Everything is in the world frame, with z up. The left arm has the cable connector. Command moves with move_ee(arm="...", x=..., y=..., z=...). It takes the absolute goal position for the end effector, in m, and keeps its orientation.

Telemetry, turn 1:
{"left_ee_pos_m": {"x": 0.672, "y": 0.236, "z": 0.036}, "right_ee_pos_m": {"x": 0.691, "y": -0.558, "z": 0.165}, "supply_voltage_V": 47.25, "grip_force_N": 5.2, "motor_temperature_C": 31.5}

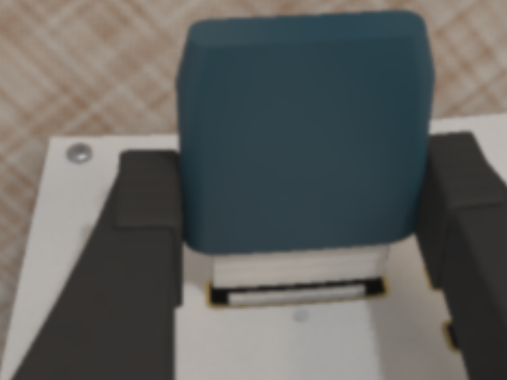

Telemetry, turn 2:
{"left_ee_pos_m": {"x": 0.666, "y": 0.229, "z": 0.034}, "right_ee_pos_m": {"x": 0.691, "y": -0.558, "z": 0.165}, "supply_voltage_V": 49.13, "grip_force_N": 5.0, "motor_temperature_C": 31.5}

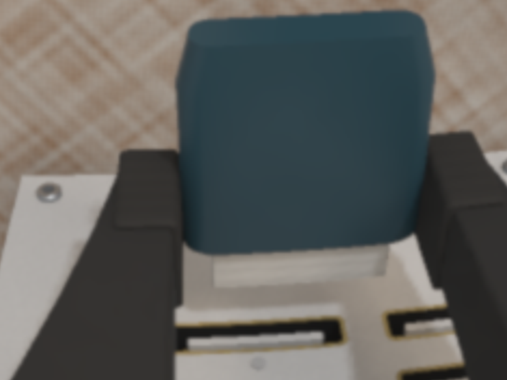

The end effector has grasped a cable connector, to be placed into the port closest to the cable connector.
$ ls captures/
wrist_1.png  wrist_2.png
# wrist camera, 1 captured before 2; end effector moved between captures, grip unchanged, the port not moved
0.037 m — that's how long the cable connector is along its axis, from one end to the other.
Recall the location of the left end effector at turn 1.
{"x": 0.672, "y": 0.236, "z": 0.036}
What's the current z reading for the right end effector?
0.165 m
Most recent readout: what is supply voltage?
49.13 V
